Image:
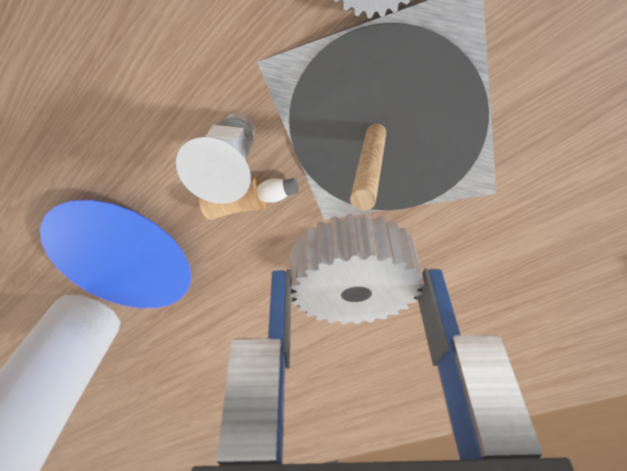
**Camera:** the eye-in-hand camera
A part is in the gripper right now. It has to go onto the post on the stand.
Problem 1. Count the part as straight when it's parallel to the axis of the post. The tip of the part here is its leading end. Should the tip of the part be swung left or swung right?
It should be swung right.

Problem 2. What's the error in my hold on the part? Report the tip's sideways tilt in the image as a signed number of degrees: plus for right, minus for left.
-14°

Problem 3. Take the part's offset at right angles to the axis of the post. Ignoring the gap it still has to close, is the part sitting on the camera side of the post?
No

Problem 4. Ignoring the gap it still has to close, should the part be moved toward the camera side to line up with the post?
Yes

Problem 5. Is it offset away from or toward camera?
Away

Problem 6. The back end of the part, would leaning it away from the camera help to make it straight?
No

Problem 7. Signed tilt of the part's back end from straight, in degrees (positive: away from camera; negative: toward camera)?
+7°
